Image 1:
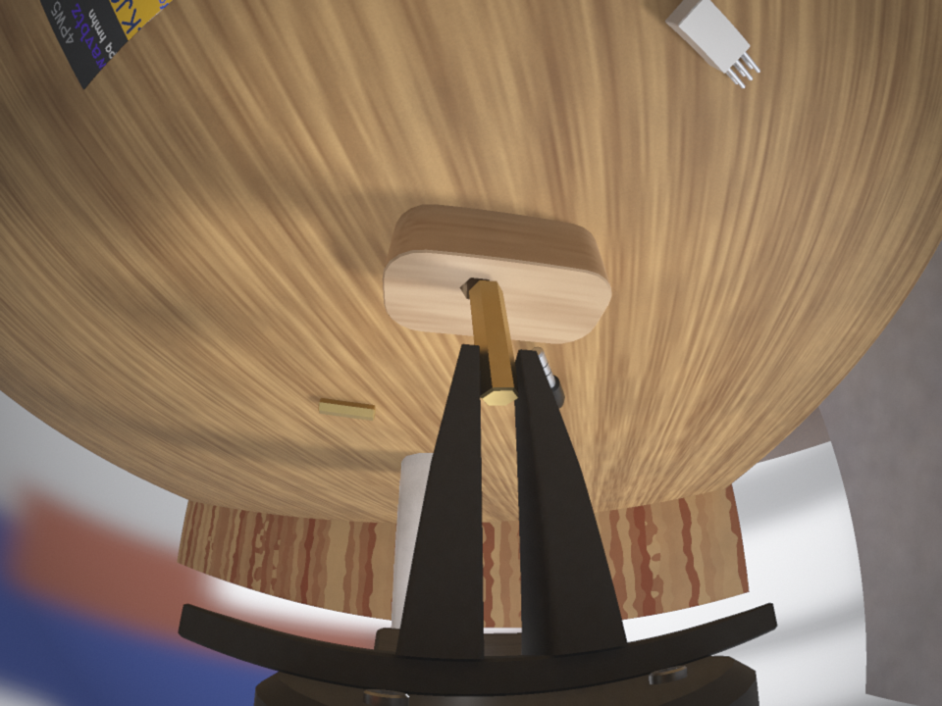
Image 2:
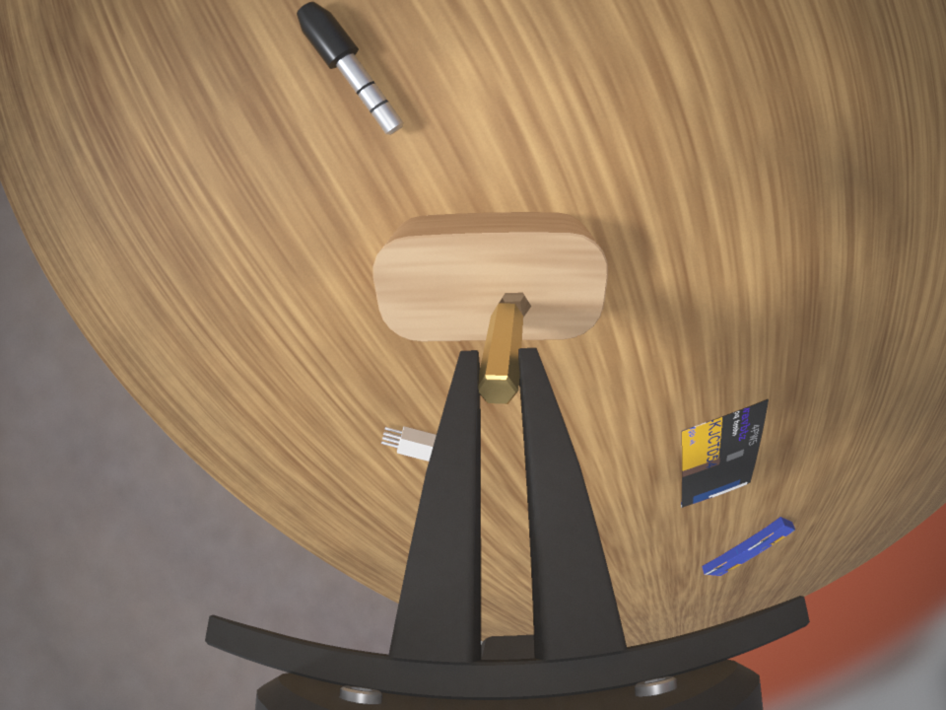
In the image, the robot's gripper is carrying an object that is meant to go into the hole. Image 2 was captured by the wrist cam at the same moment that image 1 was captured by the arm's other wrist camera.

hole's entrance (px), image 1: (477, 289)
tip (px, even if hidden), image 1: (485, 289)
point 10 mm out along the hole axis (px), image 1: (477, 315)
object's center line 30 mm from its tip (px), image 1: (498, 381)
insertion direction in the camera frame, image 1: [0.00, -0.82, 0.58]
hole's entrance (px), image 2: (514, 306)
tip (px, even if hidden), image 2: (507, 315)
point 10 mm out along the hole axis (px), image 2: (515, 323)
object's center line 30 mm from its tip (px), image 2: (498, 379)
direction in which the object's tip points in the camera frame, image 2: [0.12, -0.58, 0.81]
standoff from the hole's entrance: 1.7 mm
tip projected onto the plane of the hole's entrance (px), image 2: (507, 312)
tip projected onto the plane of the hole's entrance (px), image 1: (485, 285)
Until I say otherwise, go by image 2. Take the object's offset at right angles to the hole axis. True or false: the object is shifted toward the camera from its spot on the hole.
False
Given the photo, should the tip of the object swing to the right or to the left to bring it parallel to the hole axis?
left
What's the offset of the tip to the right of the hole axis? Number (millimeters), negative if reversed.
-2.2
